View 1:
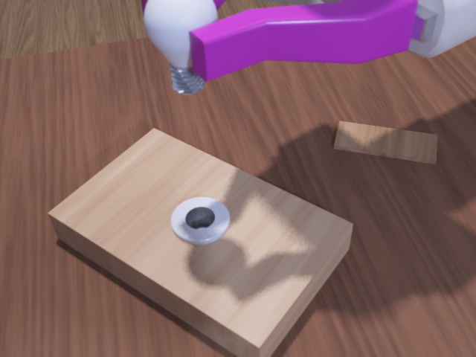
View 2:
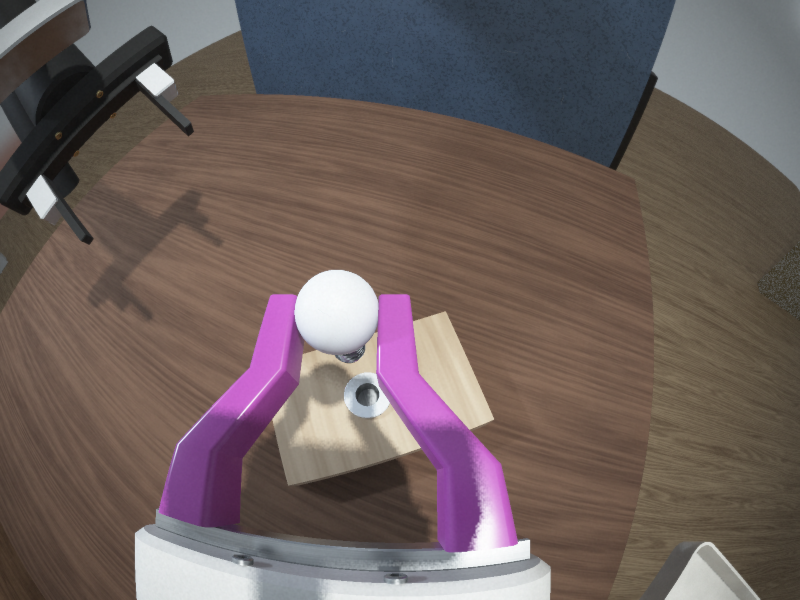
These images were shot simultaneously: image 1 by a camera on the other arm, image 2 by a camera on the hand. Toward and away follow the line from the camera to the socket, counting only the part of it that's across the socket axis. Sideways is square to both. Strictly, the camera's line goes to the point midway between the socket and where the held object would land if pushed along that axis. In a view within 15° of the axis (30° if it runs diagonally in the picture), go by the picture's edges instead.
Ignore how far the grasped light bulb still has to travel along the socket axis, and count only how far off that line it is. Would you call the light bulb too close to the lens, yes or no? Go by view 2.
Yes
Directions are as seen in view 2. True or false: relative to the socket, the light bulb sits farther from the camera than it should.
False
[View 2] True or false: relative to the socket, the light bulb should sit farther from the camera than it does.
True
